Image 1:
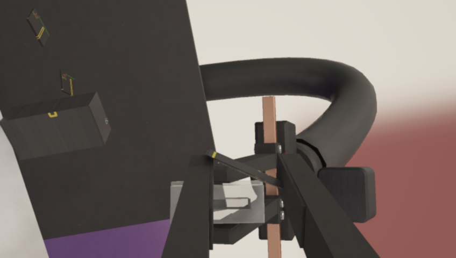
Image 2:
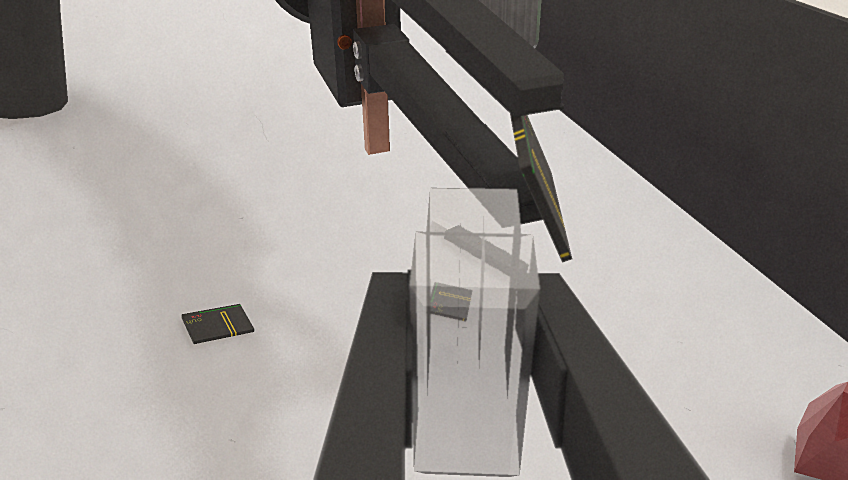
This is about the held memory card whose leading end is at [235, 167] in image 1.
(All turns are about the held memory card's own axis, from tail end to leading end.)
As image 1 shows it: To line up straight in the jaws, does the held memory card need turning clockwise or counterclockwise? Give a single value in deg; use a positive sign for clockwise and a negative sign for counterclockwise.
-24

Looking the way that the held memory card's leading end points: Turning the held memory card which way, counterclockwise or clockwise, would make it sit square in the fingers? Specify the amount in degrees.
24° counterclockwise

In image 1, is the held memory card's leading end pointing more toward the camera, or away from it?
Away
